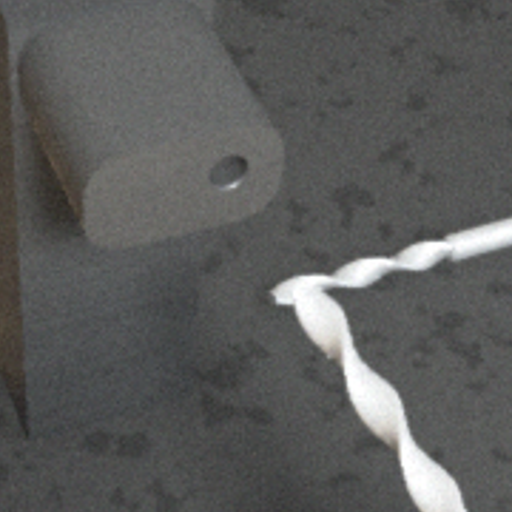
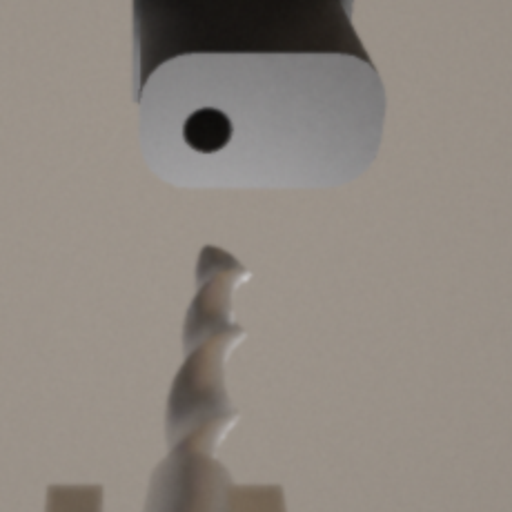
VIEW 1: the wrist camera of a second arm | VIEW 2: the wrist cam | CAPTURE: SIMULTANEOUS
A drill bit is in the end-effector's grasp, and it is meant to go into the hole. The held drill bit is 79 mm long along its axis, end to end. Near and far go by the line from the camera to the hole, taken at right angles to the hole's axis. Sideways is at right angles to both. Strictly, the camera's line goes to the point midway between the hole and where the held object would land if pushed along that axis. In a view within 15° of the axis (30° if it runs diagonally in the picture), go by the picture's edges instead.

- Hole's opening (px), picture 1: (228, 172)
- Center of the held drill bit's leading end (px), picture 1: (305, 292)
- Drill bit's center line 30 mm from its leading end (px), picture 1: (413, 459)
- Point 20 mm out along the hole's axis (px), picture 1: (278, 258)
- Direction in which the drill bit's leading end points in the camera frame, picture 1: [-0.47, -0.75, 0.46]
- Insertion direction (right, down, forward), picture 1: [-0.37, -0.67, 0.65]
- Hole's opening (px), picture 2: (207, 130)
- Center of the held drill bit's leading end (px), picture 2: (223, 263)
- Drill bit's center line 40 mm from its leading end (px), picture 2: (195, 458)
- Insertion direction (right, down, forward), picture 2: [0.00, -0.51, 0.86]
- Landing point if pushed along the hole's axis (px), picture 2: (208, 146)
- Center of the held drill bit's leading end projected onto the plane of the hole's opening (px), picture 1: (228, 161)

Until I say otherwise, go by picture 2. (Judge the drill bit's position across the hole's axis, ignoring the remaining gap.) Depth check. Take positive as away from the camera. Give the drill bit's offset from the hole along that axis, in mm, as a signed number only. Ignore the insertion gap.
+2.5

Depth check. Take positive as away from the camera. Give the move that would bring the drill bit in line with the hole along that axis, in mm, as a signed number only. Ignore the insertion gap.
-2.5

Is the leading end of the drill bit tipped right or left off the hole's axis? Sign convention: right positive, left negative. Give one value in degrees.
6

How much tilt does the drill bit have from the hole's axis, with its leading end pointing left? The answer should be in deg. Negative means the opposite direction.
-6

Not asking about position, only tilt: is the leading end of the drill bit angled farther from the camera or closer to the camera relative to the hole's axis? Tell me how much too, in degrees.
Farther, 12°

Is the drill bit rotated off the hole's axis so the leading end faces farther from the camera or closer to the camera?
Farther

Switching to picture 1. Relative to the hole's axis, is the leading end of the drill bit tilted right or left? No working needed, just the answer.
Left

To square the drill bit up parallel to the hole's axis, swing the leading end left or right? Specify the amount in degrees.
Right, 2°

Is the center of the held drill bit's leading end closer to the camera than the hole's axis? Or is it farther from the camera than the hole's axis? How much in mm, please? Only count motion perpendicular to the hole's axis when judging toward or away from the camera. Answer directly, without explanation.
Closer, 2.3 mm

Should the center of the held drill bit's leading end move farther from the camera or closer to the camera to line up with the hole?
Farther
